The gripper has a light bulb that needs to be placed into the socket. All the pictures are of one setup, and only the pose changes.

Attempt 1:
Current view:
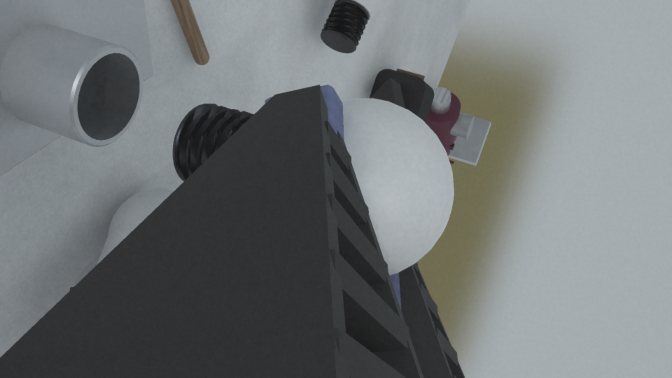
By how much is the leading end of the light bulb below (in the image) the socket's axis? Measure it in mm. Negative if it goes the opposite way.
2.6

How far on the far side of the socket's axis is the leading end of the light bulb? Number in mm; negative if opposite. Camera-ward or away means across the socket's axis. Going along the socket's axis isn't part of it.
0.8

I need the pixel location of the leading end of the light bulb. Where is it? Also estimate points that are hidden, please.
x=200, y=144

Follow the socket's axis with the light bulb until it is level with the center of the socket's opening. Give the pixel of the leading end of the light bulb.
x=108, y=112

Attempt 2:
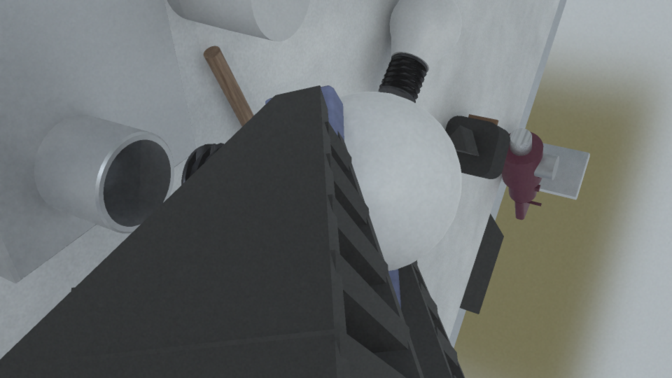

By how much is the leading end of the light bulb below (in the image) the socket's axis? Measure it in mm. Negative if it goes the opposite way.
-3.2

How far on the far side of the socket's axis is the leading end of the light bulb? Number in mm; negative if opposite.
2.6

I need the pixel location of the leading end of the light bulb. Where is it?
x=208, y=185

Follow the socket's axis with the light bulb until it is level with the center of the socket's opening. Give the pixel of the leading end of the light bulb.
x=155, y=168

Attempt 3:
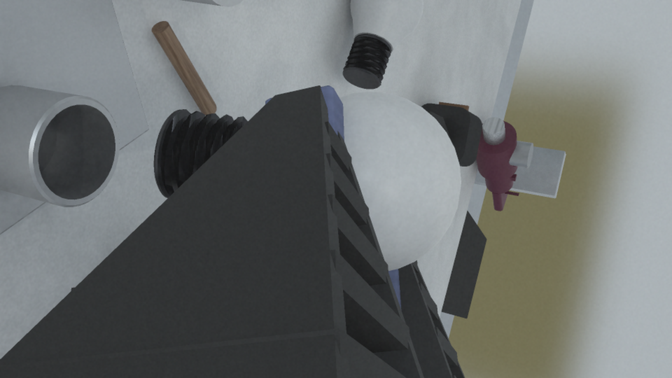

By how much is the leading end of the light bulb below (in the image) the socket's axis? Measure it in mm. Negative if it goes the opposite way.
-2.7

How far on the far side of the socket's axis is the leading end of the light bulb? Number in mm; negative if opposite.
2.2

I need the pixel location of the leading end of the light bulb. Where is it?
x=173, y=154

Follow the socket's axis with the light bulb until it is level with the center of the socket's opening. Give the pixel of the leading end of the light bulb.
x=93, y=137

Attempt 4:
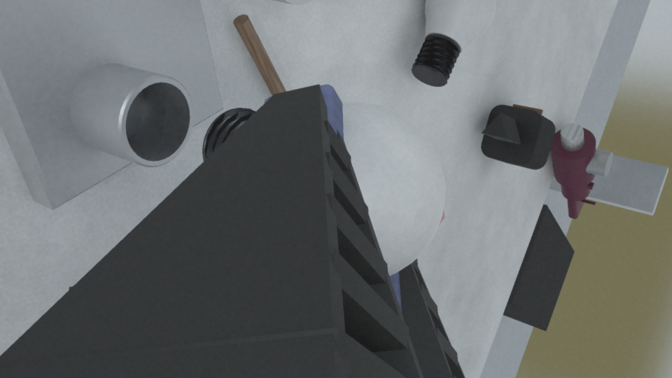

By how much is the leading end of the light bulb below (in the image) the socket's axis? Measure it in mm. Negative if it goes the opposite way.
0.1

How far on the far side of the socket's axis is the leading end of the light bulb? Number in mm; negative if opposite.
0.5

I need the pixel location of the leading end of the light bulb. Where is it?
x=234, y=145

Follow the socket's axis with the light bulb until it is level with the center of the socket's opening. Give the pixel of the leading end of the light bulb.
x=161, y=123

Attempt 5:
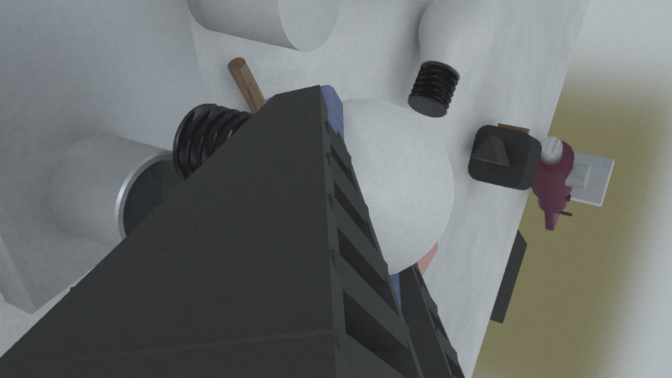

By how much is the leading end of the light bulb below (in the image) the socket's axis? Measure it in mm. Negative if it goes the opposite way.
-11.3

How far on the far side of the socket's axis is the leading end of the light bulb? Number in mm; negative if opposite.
3.5

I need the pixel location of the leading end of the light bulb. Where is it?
x=200, y=144

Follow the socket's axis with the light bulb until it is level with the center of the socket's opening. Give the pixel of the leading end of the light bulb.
x=196, y=143

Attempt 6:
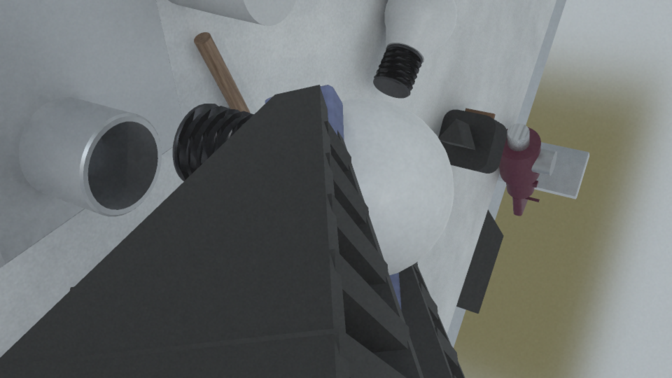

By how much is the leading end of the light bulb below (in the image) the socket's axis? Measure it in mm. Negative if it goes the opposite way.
-6.9

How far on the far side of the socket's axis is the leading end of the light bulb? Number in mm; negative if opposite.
2.2

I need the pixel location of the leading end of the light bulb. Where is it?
x=200, y=144

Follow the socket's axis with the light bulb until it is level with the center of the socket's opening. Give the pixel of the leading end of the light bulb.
x=145, y=129

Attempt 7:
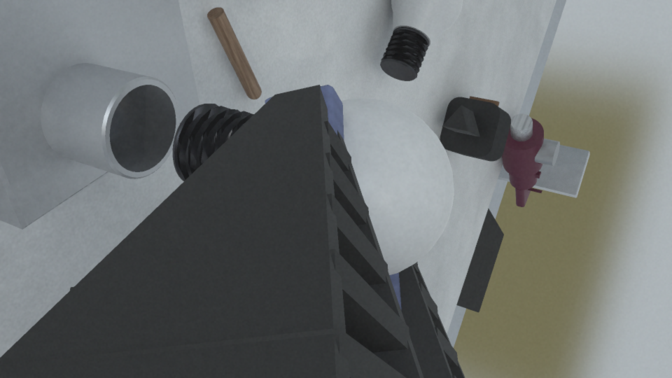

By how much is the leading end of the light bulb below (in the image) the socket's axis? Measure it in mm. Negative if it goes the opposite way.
0.0

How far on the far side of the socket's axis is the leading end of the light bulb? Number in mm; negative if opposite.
0.0

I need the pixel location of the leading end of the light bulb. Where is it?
x=200, y=144

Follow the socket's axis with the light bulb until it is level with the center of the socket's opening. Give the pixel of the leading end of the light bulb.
x=144, y=129

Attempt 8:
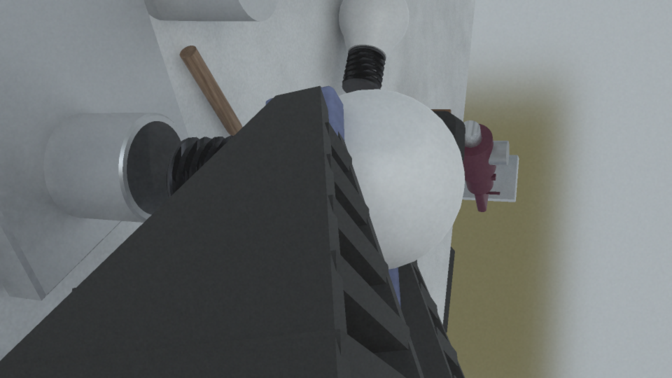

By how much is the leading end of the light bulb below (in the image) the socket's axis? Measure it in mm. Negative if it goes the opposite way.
1.8

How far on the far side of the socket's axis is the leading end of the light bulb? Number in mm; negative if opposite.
-0.3

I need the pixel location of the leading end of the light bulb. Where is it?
x=189, y=180

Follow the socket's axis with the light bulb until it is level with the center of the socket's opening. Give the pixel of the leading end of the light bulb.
x=156, y=179
